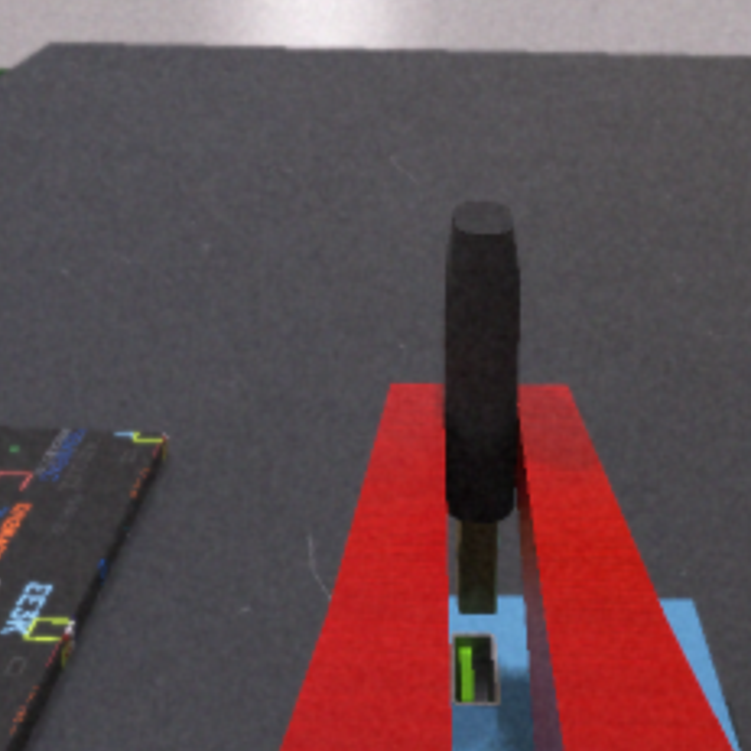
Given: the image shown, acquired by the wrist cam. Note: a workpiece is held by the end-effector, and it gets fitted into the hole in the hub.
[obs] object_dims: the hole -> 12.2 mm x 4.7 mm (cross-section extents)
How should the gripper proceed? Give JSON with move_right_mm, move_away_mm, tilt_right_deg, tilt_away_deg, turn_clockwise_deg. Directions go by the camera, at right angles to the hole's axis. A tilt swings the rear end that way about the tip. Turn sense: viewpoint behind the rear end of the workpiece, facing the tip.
{"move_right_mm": 0.1, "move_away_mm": 0.0, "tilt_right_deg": 0, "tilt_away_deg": 0, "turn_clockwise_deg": 0}
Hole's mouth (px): (474, 667)
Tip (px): (475, 584)
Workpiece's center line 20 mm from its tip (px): (478, 428)
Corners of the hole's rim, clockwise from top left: (453, 635), (491, 635), (496, 703), (455, 702)
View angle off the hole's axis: 54°
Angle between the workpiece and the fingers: 100°
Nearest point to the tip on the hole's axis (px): (476, 584)
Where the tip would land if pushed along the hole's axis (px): (473, 667)
